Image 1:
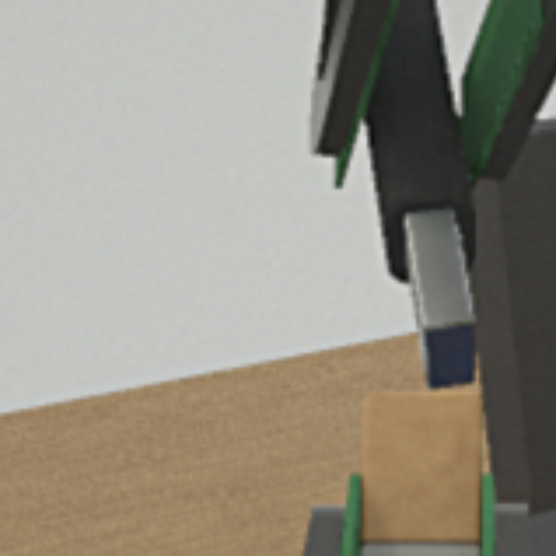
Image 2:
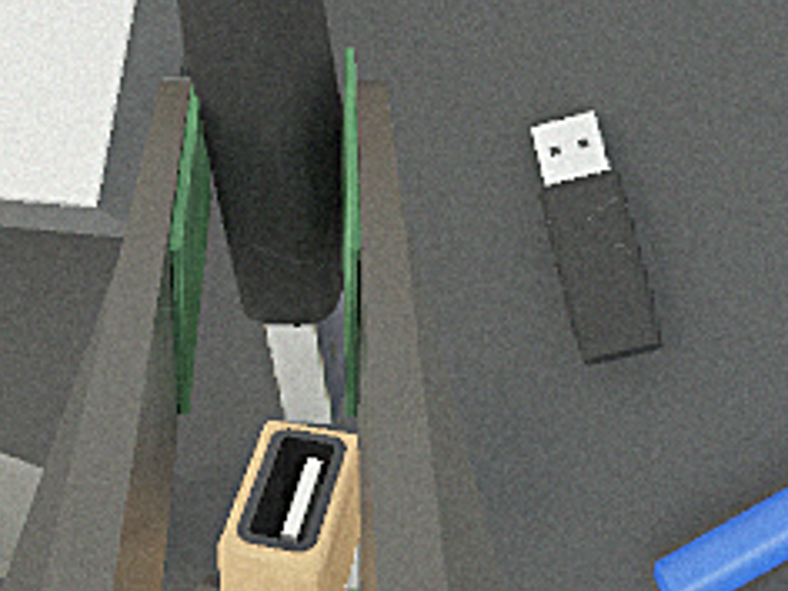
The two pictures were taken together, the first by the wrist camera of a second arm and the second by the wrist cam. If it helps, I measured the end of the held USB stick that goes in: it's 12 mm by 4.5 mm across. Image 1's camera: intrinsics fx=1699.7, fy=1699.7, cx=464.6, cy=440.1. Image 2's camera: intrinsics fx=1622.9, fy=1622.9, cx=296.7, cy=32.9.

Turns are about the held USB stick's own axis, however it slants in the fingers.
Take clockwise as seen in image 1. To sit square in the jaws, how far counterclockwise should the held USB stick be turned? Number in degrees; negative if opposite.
-14

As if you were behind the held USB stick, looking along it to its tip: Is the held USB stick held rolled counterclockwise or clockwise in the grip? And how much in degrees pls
14° clockwise
